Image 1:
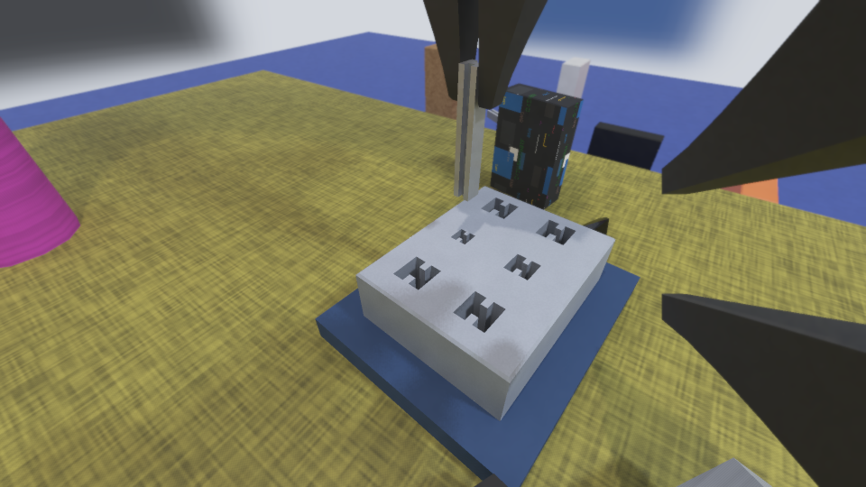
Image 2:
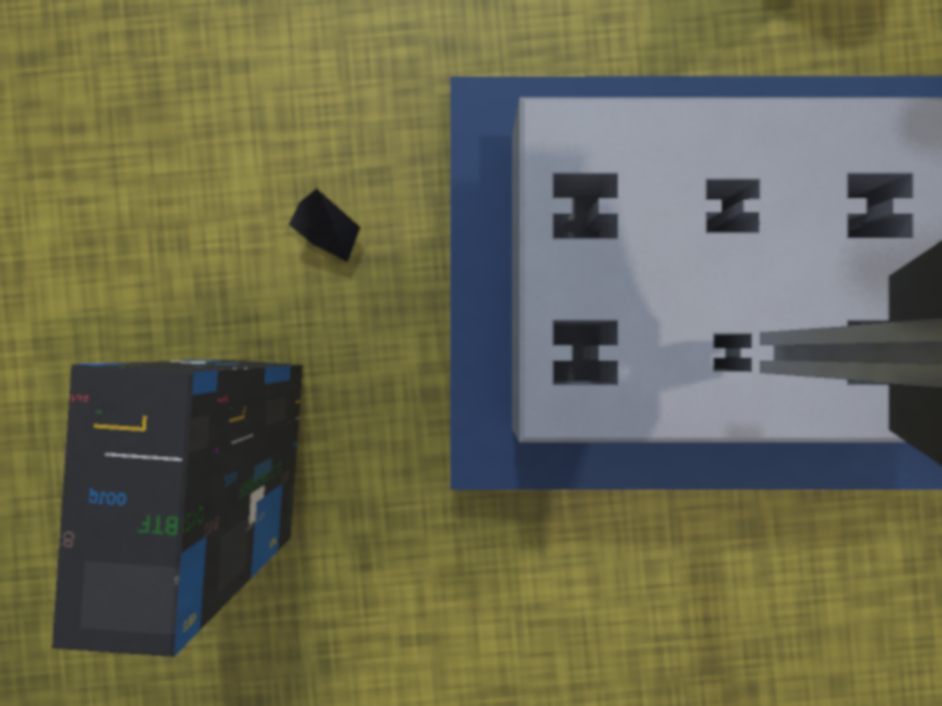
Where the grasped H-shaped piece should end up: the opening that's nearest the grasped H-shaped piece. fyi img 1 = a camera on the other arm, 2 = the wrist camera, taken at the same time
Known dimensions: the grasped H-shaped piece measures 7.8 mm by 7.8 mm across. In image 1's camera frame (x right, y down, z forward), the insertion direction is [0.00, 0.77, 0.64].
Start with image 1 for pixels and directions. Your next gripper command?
It's lined up and straight, so guide it straight in.

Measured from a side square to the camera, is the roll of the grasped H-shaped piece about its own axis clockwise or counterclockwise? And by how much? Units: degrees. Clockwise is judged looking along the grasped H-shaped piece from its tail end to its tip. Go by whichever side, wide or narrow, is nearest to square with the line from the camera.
Clockwise, 35°

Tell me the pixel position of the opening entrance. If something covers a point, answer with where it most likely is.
x=463, y=236

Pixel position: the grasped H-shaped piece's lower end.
x=465, y=194

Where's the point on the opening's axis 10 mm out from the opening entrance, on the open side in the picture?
x=464, y=219

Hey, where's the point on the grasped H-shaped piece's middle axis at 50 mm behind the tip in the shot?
x=473, y=74

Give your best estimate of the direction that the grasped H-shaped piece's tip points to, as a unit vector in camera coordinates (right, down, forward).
[-0.01, 0.77, 0.64]

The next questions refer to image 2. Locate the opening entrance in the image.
x=732, y=352

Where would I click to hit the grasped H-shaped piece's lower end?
x=780, y=352

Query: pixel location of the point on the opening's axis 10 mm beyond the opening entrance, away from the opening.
x=751, y=352

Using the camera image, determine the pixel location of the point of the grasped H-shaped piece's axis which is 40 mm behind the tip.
x=924, y=352

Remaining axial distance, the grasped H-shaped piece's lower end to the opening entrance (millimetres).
23.6 mm

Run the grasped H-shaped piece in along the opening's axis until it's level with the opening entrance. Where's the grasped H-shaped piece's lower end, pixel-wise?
x=731, y=352

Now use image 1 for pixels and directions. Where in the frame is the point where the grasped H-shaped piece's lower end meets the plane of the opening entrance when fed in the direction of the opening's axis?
x=463, y=236
